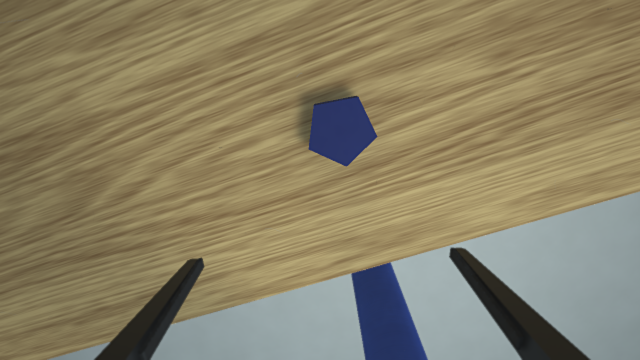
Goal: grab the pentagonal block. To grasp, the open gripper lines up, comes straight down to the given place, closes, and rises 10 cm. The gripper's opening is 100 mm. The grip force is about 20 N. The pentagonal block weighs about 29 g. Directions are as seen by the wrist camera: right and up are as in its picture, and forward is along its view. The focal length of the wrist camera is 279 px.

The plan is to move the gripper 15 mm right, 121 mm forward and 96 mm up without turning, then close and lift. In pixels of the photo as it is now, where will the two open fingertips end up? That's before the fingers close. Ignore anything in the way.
(281, 105) and (400, 100)

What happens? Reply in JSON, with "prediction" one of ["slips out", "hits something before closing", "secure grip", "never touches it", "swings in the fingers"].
{"prediction": "secure grip"}

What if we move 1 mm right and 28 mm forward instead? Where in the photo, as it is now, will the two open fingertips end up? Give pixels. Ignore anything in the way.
(228, 245) and (425, 237)

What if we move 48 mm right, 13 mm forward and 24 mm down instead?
(321, 306) and (543, 298)

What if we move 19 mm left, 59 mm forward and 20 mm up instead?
(212, 201) and (374, 194)

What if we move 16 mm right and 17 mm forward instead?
(253, 251) and (466, 242)

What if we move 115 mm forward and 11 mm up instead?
(262, 206) and (384, 201)

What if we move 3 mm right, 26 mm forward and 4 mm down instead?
(231, 254) and (431, 245)

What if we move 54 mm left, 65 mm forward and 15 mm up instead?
(161, 208) and (317, 201)

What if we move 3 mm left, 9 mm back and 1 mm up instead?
(184, 265) and (451, 255)
